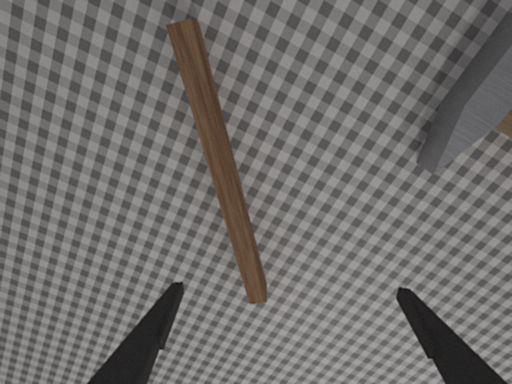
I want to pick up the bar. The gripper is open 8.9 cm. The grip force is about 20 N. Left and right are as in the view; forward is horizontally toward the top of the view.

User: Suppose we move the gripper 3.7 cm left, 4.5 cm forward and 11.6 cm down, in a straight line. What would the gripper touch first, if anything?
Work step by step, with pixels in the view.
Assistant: Path of the gripper's tip: (289, 289) to (230, 125)
Height above the table: 13.6 cm to 2.0 cm
Nothing is in the way.
Answer: Nothing

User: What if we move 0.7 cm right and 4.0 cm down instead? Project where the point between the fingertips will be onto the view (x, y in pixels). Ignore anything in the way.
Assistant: (296, 237)

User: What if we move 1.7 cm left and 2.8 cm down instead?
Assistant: (252, 249)

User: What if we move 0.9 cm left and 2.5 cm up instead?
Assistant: (268, 340)

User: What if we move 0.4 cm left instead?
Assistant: (278, 289)
